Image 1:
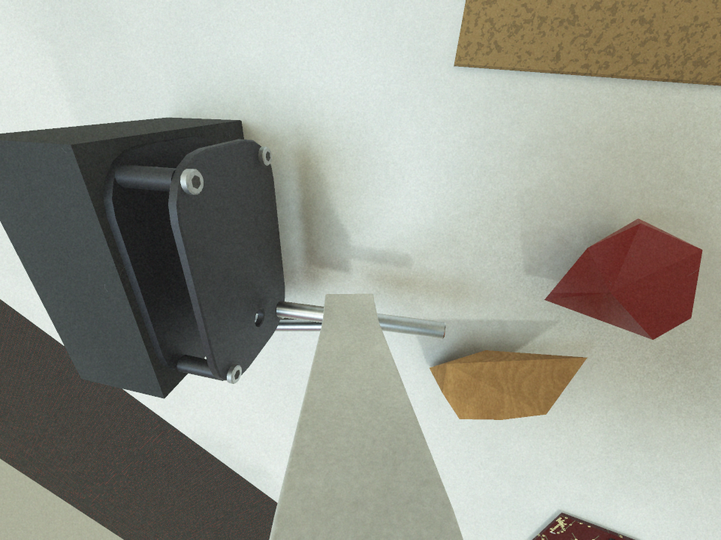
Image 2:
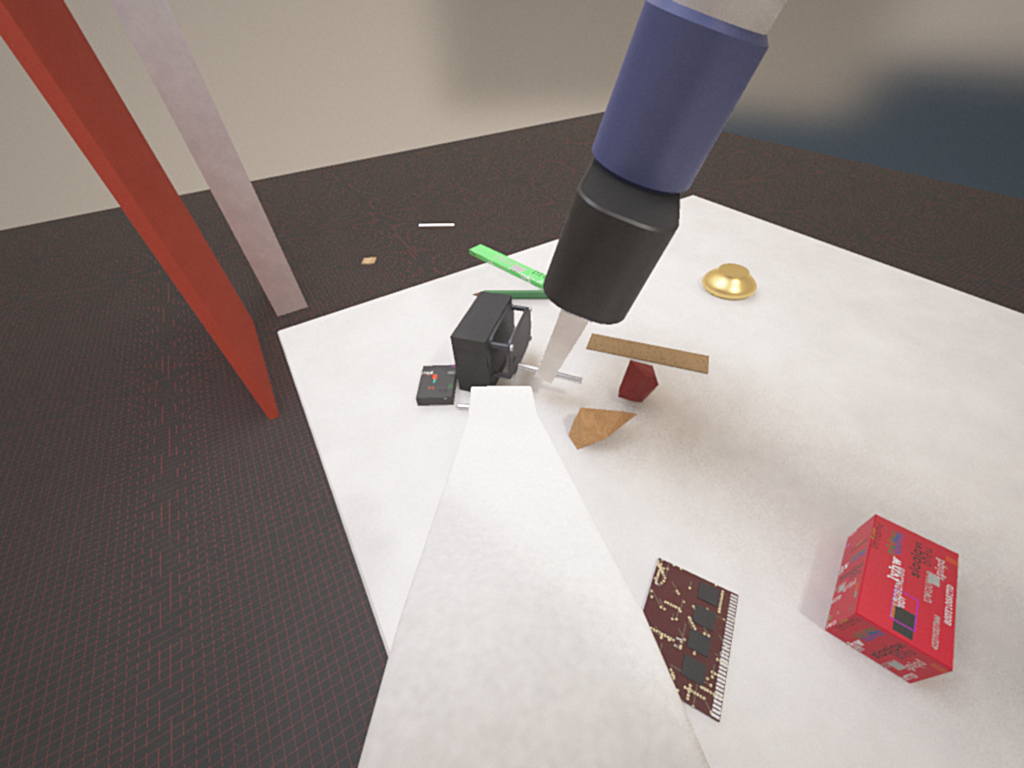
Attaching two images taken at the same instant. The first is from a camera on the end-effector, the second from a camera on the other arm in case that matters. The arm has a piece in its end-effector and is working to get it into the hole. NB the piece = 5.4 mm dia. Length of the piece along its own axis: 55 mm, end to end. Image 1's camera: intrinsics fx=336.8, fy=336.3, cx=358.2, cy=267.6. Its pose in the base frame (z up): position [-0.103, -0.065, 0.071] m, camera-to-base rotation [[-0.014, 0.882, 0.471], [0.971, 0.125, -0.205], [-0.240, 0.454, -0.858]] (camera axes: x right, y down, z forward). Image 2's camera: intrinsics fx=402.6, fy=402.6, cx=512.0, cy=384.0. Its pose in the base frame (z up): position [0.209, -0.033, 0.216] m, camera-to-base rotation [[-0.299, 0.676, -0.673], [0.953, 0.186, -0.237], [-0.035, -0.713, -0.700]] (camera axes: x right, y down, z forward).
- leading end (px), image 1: (278, 308)
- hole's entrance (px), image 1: (259, 317)
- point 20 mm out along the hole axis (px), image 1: (317, 327)
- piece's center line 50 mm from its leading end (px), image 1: (427, 328)
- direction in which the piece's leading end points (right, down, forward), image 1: [-0.98, -0.11, 0.14]
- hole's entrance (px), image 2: (514, 359)
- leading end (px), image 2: (518, 365)
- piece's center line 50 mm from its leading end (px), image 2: (575, 379)
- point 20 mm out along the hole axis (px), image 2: (537, 363)
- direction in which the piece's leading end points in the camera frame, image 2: [-0.95, -0.24, 0.20]
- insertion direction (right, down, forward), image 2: [-0.95, -0.19, 0.24]
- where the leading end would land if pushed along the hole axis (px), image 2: (514, 364)
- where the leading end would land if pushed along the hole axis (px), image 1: (268, 307)

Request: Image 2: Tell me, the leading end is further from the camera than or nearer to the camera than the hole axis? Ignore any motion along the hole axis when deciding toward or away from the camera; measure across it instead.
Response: further

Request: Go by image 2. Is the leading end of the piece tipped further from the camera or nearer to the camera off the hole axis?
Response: nearer

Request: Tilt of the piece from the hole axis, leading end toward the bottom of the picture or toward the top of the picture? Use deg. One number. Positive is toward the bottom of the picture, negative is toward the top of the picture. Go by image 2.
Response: -3

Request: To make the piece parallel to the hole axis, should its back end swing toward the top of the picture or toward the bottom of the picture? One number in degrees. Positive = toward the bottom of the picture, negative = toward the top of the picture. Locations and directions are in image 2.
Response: -3

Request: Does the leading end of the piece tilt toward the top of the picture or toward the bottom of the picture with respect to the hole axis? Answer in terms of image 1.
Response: down

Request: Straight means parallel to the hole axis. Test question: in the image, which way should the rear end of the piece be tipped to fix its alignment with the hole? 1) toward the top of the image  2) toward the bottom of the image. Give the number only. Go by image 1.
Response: 2
